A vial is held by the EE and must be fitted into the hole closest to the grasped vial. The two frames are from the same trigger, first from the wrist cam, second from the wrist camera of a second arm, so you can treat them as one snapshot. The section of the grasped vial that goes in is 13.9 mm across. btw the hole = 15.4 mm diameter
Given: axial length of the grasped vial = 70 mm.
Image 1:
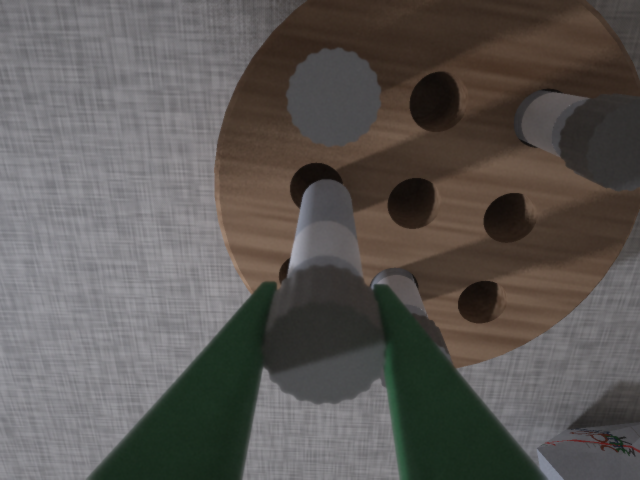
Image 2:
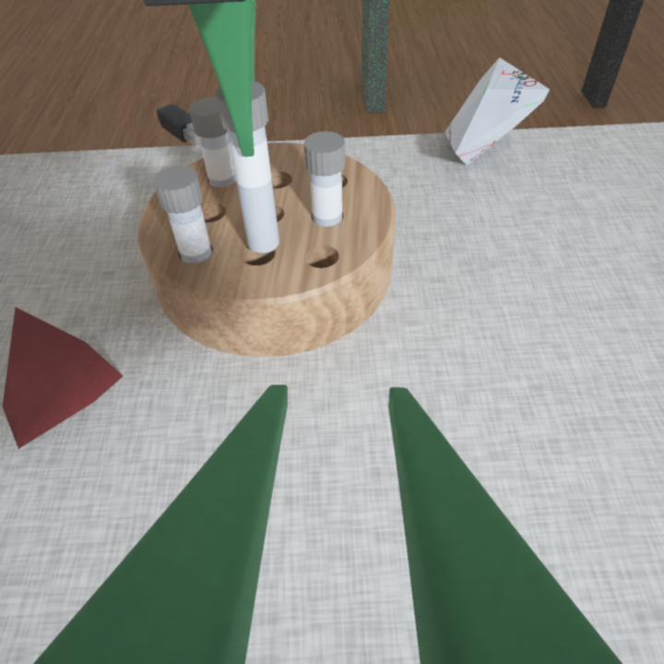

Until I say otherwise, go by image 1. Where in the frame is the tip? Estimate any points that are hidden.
[326, 202]
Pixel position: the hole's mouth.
[316, 189]
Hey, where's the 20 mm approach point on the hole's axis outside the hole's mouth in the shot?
[314, 212]
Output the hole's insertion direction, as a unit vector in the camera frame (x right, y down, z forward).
[0.02, -0.38, 0.92]
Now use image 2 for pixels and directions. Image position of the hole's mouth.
[258, 254]
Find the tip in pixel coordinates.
[263, 244]
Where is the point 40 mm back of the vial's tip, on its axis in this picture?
[251, 165]
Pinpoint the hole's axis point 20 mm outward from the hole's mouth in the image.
[252, 217]
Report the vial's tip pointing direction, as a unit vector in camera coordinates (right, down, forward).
[0.03, 0.65, 0.76]
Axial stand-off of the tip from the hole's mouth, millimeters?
3.1 mm
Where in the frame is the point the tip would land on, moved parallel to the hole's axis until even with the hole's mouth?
[264, 249]
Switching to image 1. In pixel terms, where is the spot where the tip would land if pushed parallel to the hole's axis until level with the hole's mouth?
[326, 199]
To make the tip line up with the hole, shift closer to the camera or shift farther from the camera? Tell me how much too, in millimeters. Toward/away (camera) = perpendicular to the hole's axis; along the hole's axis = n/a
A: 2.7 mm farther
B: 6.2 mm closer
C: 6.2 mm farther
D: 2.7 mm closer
D
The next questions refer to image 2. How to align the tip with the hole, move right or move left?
Left
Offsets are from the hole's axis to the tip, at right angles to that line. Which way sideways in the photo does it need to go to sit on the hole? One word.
left
